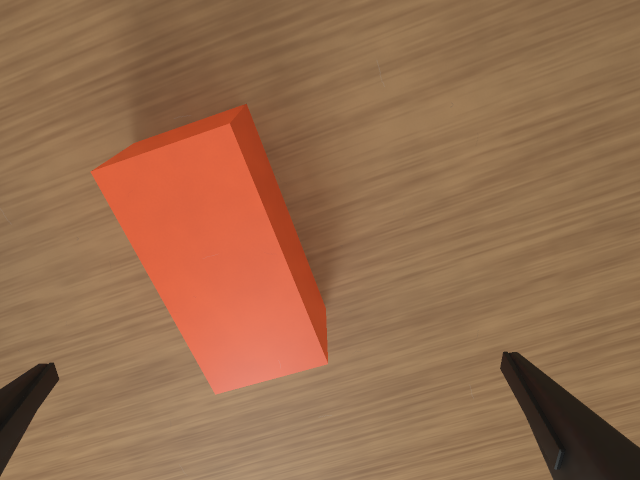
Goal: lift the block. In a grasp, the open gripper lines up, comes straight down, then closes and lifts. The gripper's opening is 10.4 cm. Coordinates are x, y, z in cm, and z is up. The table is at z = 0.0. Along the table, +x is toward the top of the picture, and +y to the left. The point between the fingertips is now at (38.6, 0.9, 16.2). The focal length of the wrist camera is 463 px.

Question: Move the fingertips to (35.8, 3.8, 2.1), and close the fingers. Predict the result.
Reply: It's held firmly, and lifts cleanly.

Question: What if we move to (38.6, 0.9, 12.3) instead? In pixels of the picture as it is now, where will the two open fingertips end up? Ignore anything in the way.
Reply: (120, 285) and (455, 278)

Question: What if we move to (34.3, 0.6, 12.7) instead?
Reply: (147, 400) and (451, 393)
